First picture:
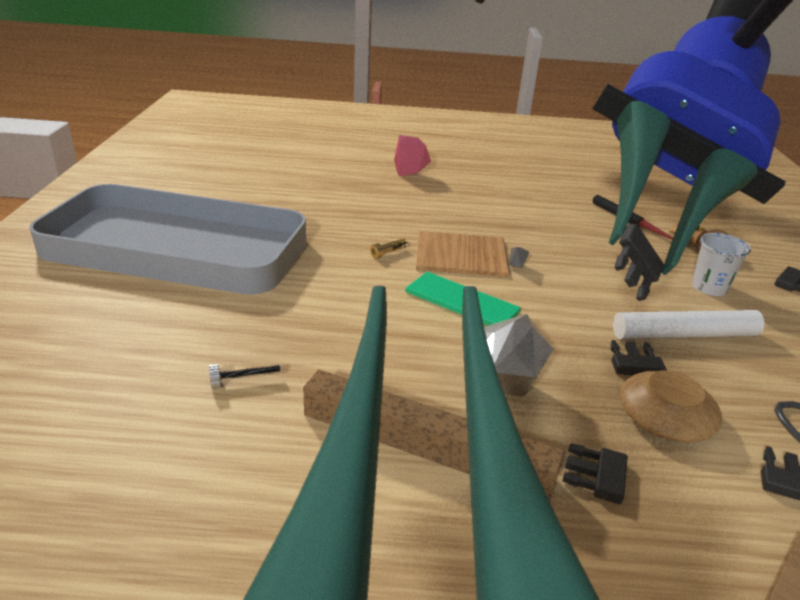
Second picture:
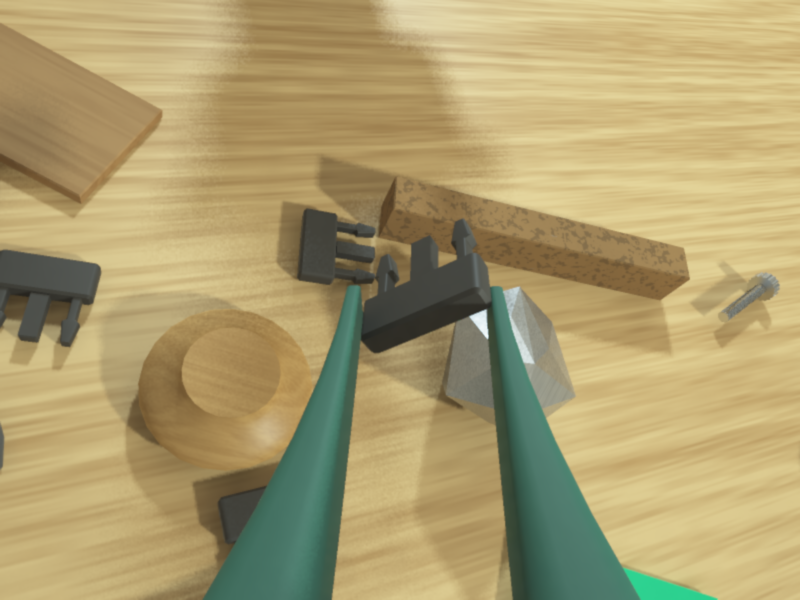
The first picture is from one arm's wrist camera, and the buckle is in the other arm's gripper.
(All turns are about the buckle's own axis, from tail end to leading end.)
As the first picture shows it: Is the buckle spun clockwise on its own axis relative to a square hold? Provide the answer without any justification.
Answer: Yes
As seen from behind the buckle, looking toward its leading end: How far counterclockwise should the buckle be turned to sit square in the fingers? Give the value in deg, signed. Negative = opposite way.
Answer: -30
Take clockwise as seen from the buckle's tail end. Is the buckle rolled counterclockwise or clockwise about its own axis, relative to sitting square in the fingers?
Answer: Counterclockwise
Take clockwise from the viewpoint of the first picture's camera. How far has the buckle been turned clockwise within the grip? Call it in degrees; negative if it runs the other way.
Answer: 30
